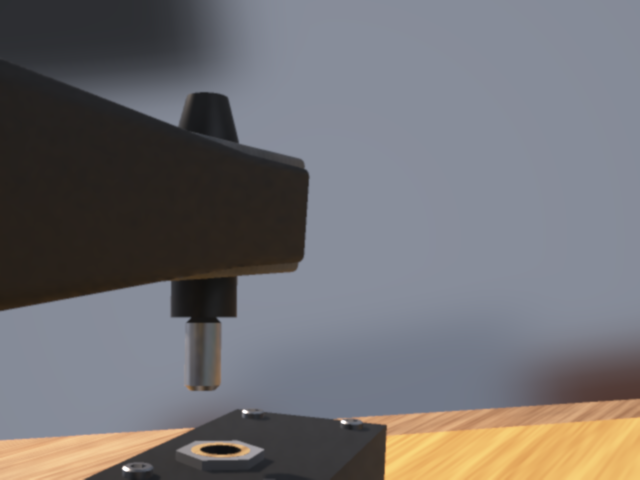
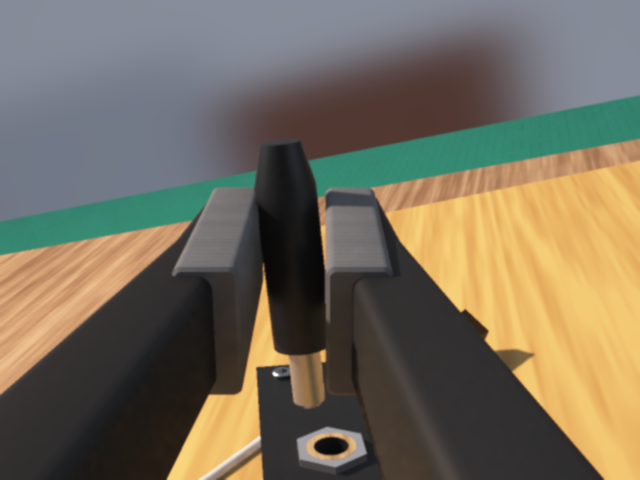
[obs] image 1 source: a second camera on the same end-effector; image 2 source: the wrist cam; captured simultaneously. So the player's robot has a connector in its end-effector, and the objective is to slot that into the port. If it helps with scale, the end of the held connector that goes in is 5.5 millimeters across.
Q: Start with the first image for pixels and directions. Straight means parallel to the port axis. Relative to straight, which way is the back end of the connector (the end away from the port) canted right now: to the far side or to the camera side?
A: Far side
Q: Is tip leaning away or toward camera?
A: toward
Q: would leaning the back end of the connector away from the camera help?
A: no
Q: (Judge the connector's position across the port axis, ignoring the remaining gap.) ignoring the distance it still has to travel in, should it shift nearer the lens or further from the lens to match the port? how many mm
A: nearer the lens, 1.3 mm
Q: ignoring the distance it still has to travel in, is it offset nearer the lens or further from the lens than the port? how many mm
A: further from the lens, 1.3 mm
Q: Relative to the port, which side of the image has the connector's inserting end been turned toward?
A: Right
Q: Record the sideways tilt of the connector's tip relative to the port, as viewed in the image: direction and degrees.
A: Right, 2°
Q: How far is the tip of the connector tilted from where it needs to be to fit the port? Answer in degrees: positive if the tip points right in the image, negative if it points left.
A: +2°
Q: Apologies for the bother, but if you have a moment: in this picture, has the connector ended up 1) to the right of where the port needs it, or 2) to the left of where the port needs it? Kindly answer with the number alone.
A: 2
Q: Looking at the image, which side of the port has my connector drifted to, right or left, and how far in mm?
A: Left, 3.2 mm
